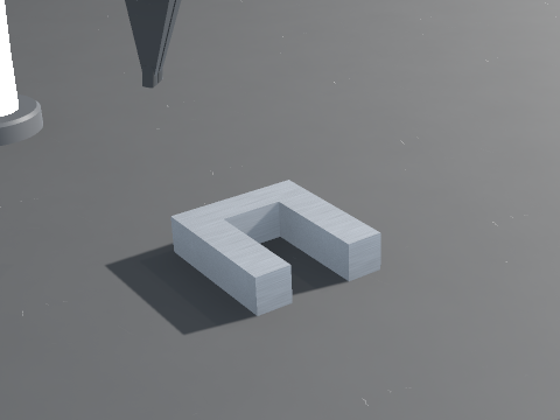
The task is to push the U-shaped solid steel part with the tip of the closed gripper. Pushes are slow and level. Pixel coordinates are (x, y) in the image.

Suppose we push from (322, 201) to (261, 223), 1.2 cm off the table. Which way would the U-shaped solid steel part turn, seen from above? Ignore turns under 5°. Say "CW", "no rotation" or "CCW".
CCW
